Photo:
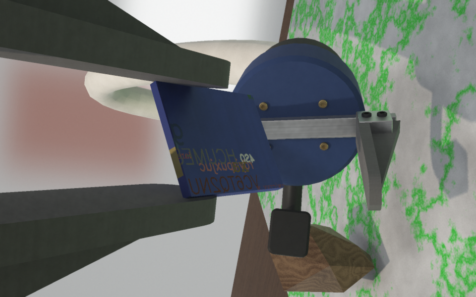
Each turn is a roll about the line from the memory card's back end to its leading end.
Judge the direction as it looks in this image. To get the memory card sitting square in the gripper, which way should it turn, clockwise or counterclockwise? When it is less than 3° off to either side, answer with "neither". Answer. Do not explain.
Clockwise
